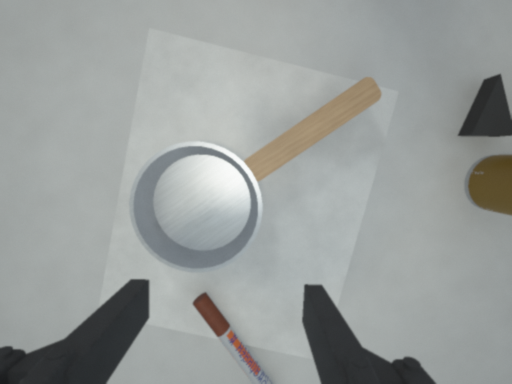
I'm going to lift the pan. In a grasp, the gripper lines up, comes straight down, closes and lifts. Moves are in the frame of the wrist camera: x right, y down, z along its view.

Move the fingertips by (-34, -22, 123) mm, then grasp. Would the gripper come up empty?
Yes.

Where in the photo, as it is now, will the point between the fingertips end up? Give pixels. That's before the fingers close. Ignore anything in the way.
(203, 225)

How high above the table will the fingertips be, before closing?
9 mm
